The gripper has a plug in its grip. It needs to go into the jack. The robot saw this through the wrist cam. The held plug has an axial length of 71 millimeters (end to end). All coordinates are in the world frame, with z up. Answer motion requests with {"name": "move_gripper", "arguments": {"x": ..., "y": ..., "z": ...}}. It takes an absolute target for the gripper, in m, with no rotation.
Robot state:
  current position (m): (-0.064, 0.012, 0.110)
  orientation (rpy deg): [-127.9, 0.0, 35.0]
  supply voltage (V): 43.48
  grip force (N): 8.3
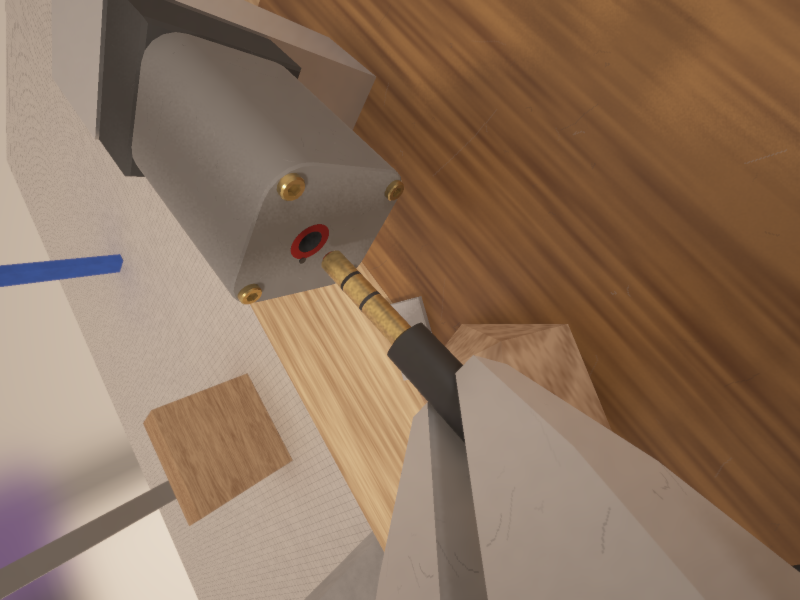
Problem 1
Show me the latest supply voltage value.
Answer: 43.48 V
